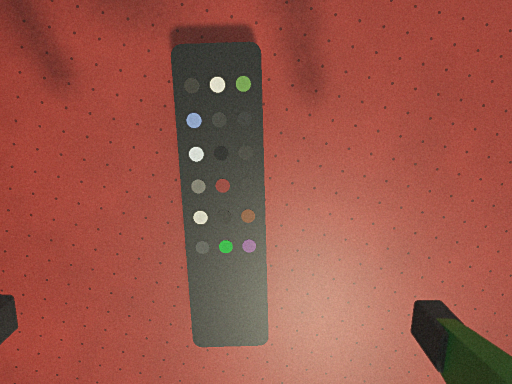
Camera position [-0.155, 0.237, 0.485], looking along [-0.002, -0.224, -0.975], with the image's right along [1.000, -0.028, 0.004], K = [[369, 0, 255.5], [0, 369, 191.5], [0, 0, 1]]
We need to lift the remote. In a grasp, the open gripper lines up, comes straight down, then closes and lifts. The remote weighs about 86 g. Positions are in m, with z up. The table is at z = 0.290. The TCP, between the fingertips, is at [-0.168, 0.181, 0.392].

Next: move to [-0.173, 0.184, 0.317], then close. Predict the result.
The fingers miss it, and close on air.
